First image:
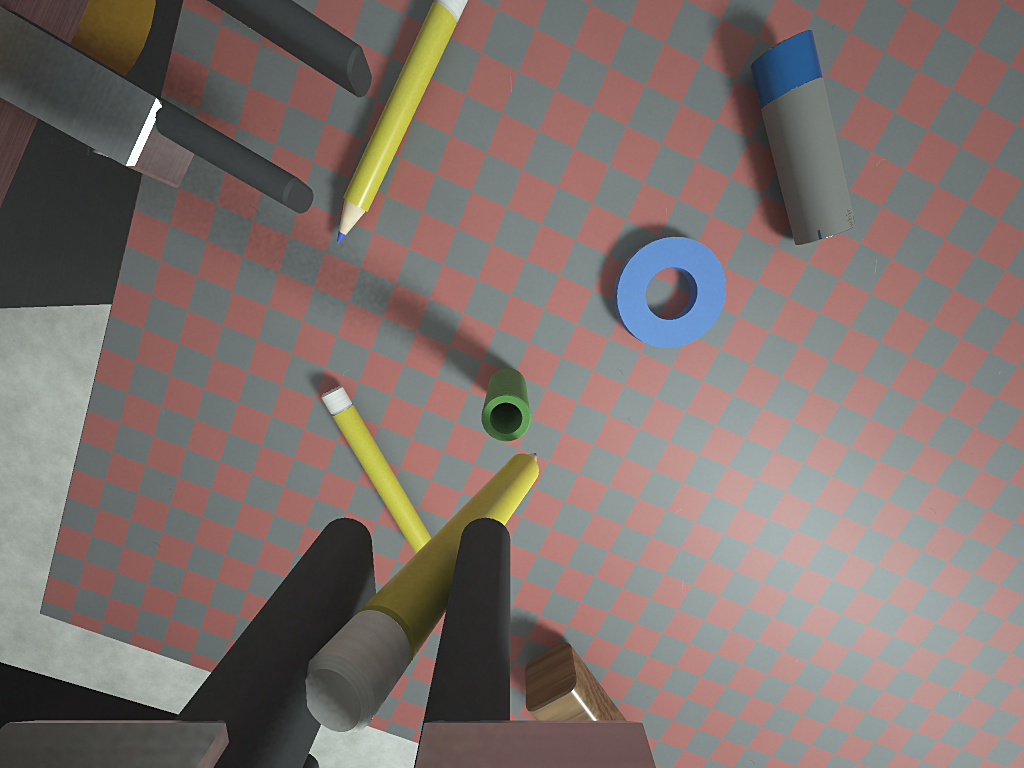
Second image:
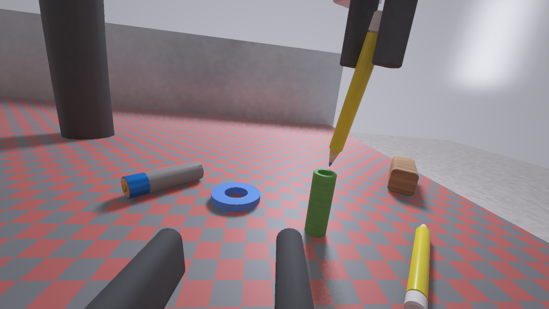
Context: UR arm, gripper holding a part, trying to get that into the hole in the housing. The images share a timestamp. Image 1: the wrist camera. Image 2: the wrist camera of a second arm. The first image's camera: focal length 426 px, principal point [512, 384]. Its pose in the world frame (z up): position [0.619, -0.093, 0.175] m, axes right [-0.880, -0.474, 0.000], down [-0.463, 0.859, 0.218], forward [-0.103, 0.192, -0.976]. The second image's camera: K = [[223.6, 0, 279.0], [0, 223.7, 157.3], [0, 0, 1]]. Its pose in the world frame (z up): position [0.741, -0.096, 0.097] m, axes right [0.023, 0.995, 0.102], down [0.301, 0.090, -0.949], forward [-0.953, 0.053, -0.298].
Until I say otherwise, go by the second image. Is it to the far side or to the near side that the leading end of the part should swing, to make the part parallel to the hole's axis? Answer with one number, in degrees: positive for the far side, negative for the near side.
-15
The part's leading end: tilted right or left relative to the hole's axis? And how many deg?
left, 8°
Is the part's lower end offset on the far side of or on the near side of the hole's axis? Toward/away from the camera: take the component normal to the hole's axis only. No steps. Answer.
far side
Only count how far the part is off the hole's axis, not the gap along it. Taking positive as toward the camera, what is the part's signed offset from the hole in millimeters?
-15 mm
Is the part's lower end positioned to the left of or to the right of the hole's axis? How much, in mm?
right, 2 mm
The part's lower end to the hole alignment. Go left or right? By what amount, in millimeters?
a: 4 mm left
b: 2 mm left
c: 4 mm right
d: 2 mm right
b
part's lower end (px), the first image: [535, 454]
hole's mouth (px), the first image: [506, 418]
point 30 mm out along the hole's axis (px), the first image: [504, 454]
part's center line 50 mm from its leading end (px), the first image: [480, 520]
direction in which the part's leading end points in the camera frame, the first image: [0.28, -0.12, 0.95]
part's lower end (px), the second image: [329, 166]
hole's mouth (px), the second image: [325, 172]
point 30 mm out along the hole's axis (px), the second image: [333, 128]
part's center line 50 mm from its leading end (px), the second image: [352, 100]
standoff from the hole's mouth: 0 mm
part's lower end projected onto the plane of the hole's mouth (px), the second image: [329, 166]
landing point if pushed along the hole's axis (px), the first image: [535, 454]
